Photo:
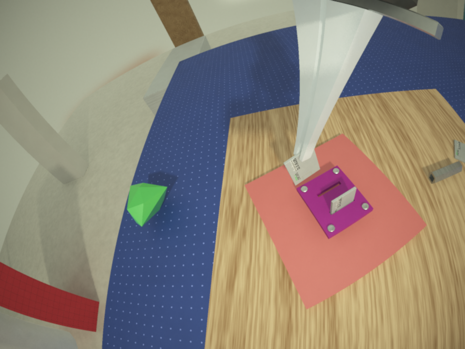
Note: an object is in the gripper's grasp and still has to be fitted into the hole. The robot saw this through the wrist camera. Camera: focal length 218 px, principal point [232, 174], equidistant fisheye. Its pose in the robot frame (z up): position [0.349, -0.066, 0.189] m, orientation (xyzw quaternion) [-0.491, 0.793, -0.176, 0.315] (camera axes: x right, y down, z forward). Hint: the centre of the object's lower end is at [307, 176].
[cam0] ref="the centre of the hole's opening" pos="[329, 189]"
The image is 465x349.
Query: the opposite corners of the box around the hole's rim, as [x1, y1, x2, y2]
[316, 181, 341, 197]
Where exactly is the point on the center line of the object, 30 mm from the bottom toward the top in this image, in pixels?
[298, 155]
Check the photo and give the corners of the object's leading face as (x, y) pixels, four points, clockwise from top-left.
[294, 183], [318, 167], [320, 169], [295, 185]
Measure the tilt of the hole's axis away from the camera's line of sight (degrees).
32.4 degrees
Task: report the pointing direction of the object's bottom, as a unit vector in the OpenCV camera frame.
[0.47, 0.49, 0.74]
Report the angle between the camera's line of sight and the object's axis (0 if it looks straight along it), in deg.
31.0 degrees
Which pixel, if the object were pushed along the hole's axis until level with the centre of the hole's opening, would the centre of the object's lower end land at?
[308, 193]
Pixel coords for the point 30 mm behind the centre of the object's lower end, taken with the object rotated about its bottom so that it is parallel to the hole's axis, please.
[304, 151]
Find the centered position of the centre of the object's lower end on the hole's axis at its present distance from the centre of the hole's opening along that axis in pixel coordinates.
[329, 171]
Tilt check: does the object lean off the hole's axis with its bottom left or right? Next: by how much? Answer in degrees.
right, 7.6 degrees
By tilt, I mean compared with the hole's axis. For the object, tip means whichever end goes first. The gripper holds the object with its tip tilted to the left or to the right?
The tip is tilted to the right.
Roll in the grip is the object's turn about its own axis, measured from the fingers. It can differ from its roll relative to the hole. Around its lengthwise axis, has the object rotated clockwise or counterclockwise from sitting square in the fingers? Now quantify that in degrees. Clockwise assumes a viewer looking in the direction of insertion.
clockwise, 8.6 degrees
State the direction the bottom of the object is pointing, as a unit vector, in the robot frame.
[0.02, -0.17, -0.98]
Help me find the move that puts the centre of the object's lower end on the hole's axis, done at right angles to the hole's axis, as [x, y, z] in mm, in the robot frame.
[-6.6, -17.8, 0.0]
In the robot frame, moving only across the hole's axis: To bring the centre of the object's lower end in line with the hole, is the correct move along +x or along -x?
-x
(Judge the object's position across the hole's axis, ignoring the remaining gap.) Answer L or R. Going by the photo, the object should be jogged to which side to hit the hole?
R
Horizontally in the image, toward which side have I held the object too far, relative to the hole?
The left.
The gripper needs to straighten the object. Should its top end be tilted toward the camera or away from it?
away
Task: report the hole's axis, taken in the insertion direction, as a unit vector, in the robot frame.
[0.00, 0.00, -1.00]
